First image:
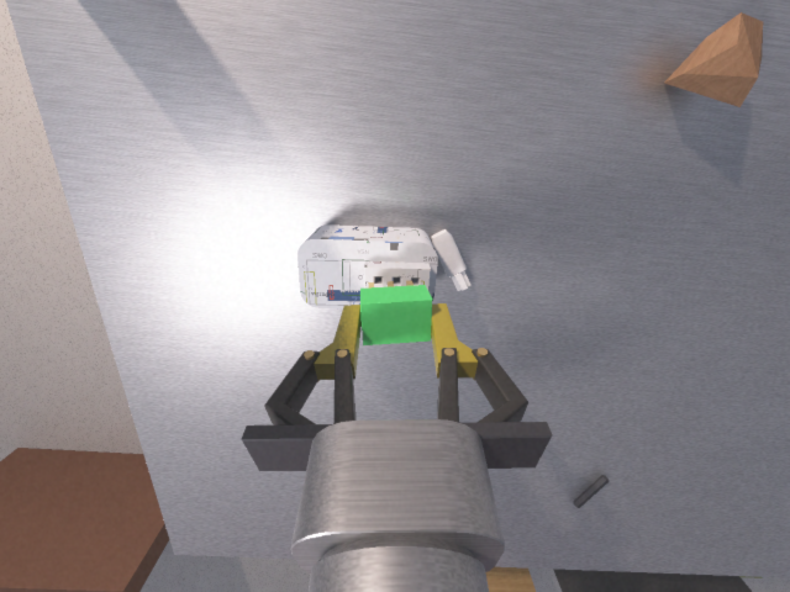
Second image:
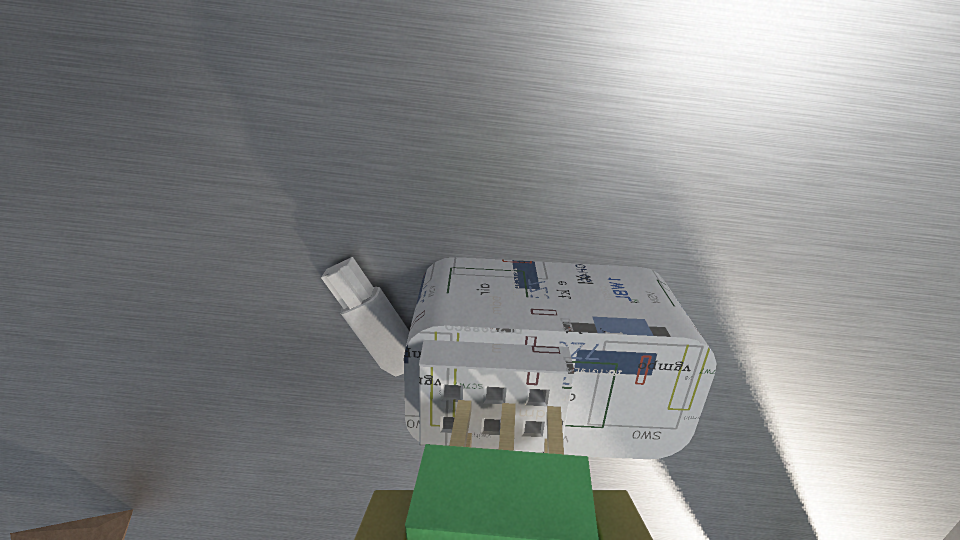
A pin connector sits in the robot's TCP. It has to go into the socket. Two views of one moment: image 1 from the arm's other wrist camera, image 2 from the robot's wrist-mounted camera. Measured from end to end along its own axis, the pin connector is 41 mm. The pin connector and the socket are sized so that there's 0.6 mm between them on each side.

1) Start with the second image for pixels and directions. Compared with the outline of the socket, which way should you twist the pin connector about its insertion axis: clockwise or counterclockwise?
Twist it clockwise.
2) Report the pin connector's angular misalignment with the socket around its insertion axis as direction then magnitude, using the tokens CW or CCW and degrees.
CCW 3
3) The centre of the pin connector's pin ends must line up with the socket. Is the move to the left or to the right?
left
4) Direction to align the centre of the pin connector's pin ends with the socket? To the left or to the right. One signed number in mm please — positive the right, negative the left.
-4.0
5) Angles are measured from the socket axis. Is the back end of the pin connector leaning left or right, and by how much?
Left, 5°
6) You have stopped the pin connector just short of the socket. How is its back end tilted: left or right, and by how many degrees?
Left, 5°
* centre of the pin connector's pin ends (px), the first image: (390, 292)
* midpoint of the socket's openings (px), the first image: (396, 289)
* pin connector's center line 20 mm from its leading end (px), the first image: (393, 306)
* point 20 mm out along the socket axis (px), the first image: (397, 302)
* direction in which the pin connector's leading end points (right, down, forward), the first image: [-0.10, -0.40, 0.91]
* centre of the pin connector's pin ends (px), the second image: (508, 424)
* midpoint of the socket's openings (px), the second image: (493, 411)
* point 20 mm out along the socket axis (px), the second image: (494, 469)
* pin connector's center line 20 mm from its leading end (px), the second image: (504, 486)
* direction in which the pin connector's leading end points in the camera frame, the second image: [0.10, -0.46, 0.88]
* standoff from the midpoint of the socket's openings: 4.9 mm
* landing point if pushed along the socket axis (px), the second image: (507, 411)
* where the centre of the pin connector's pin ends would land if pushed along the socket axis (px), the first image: (390, 289)
